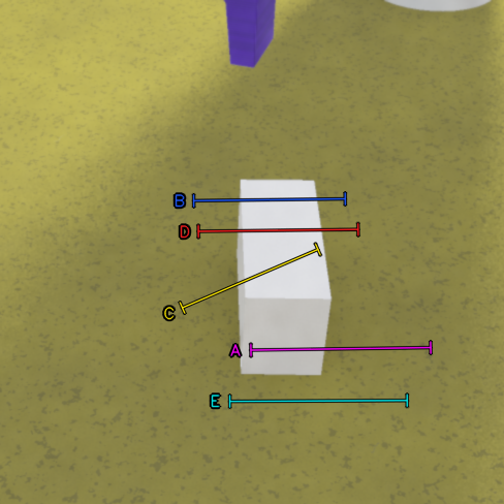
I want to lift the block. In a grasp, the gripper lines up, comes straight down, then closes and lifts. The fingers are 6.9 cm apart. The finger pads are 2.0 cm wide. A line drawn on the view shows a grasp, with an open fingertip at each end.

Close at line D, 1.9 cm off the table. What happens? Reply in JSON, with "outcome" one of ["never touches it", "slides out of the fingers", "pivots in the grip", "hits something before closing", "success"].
{"outcome": "success"}
